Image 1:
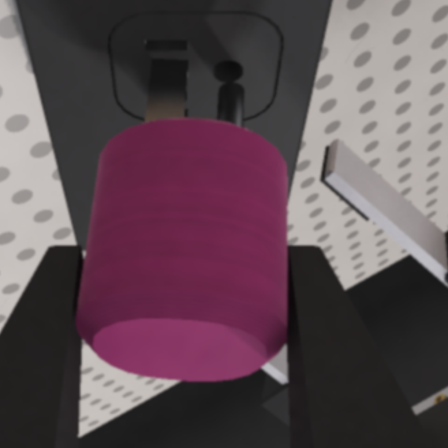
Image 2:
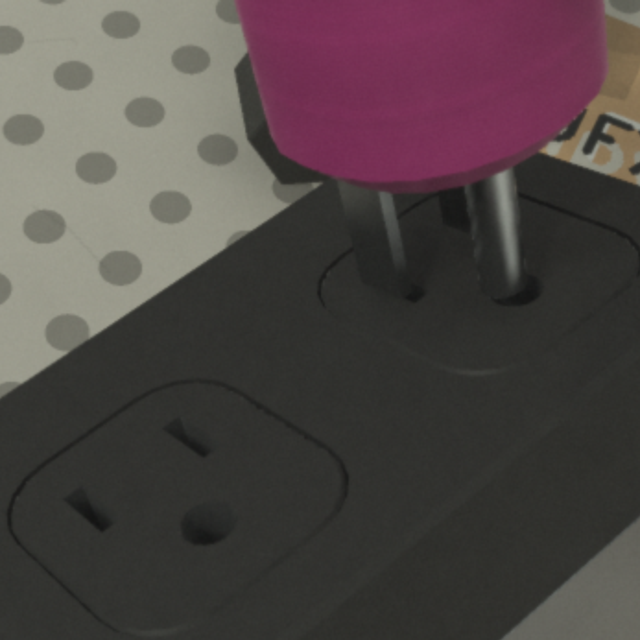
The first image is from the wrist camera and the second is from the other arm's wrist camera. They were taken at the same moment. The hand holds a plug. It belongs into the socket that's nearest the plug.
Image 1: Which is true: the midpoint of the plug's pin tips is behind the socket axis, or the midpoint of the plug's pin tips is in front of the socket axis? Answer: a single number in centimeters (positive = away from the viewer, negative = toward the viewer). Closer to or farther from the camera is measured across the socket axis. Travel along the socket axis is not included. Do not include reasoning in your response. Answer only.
+0.2
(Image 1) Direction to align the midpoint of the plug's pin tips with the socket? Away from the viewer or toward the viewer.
toward
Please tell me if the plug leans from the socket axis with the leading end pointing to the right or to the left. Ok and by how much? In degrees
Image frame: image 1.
right, 3.8°
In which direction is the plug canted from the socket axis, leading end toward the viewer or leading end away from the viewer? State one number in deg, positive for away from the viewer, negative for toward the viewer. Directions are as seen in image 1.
-0.1
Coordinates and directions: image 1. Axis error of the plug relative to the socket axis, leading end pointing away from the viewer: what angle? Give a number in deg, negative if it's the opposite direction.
-0.1
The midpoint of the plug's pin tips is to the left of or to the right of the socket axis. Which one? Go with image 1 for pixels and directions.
right
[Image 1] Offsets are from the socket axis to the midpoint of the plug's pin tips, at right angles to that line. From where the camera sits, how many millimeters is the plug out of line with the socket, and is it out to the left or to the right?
1 mm, to the right
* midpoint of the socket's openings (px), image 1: (195, 71)
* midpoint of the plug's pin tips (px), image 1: (199, 87)
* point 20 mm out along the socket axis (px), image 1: (196, 161)
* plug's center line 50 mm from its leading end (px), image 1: (180, 340)
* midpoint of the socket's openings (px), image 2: (474, 271)
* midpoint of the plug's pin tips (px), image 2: (462, 272)
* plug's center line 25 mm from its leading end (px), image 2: (424, 43)
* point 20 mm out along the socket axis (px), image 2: (456, 99)
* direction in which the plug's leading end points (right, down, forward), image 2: [0.26, 0.70, 0.67]
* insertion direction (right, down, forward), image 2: [0.22, 0.67, 0.71]
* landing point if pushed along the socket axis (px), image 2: (464, 285)
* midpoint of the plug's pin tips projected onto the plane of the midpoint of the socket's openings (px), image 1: (199, 80)
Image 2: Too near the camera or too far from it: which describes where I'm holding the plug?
Too near the camera.
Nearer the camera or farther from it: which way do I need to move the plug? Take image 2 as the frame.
Farther from it.
